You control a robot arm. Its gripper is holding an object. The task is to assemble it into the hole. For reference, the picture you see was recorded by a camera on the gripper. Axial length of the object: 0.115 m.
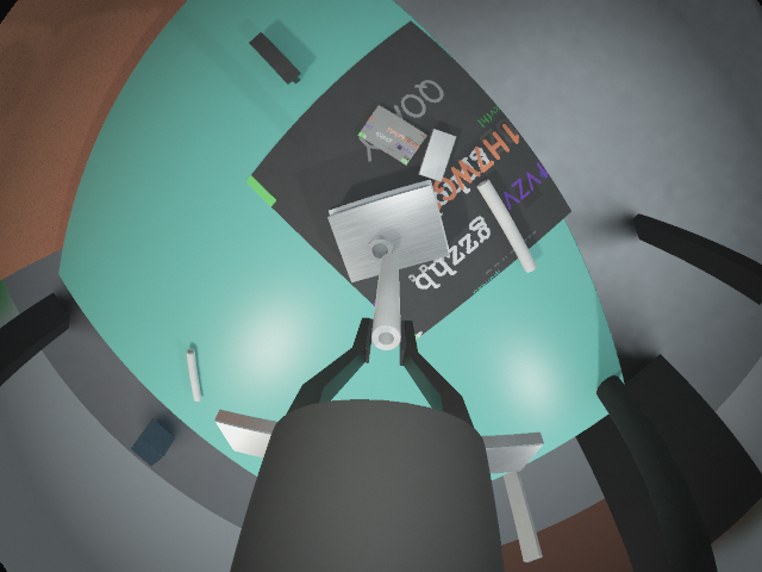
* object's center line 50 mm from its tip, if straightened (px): (387, 284)
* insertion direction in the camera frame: [0.03, -0.41, 0.91]
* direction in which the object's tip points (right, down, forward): [0.02, -0.43, 0.90]
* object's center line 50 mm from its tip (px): (388, 285)
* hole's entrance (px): (379, 250)
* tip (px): (389, 261)
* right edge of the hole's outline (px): (387, 252)
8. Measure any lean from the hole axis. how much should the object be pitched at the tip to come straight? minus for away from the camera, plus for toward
-2°
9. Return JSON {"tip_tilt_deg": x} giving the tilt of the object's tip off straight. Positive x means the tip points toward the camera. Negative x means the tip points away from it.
{"tip_tilt_deg": 2}
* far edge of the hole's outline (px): (378, 258)
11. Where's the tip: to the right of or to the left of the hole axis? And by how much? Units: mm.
right, 10 mm
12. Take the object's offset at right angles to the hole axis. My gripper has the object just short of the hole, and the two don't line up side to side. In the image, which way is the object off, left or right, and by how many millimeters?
Right, 10 mm
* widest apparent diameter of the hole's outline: 16 px
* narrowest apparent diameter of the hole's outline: 15 px
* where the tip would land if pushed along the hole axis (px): (390, 251)
